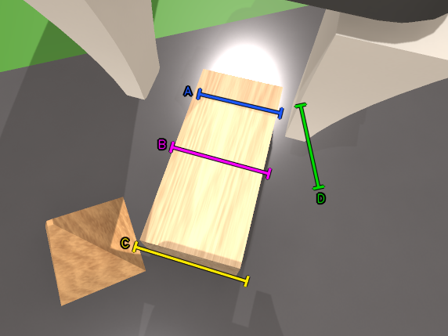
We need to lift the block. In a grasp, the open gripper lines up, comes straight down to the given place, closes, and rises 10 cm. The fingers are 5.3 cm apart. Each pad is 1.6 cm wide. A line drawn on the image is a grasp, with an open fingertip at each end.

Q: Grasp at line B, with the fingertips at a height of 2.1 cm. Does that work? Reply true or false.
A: true
